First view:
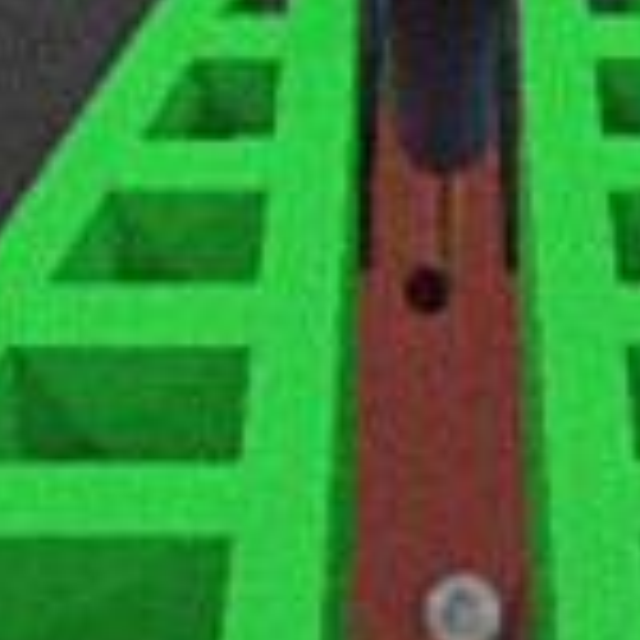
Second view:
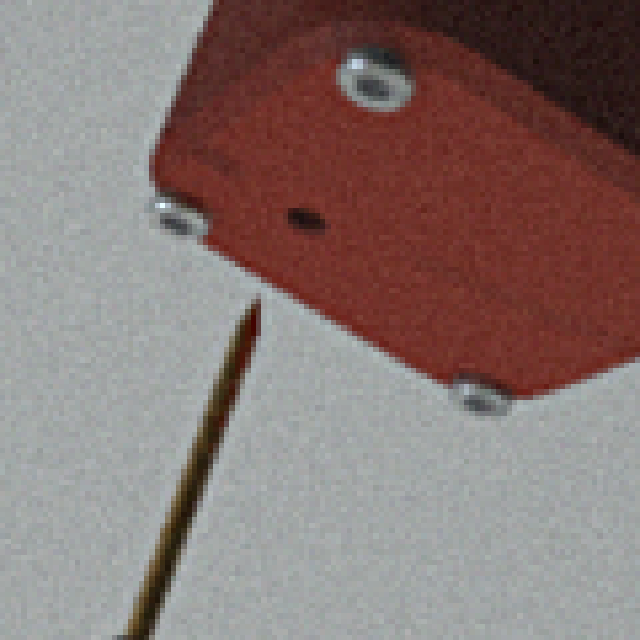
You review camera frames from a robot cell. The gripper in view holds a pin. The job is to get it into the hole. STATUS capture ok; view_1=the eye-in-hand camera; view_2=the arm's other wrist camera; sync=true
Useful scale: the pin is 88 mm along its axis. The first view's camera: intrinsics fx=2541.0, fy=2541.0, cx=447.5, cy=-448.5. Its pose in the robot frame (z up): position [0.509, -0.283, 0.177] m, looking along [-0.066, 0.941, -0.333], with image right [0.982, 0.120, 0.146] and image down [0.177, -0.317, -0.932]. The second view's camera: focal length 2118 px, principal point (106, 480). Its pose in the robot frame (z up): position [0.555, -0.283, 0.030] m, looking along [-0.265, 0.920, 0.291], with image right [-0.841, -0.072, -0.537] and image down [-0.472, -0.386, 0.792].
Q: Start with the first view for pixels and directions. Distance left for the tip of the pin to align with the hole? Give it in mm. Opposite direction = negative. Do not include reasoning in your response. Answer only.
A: 1.7
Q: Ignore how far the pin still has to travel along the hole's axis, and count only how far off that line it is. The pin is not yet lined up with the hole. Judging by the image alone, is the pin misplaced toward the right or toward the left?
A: Toward the right
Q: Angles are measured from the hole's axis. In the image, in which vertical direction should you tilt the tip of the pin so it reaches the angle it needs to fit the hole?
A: Up
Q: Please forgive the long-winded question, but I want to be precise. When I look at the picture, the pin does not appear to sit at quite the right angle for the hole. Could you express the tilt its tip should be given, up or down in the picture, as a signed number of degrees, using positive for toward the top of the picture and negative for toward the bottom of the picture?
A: +1.5°
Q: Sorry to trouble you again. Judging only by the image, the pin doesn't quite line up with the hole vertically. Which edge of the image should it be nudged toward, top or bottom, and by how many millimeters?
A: Top, 0.8 mm
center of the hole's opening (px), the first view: (426, 289)
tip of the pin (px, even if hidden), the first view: (448, 272)
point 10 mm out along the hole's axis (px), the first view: (426, 257)
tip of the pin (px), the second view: (260, 295)
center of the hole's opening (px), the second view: (306, 222)
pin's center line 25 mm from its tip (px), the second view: (162, 566)
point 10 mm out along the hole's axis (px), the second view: (270, 322)
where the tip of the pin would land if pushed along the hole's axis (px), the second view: (291, 210)
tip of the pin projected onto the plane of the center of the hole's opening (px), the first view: (447, 300)
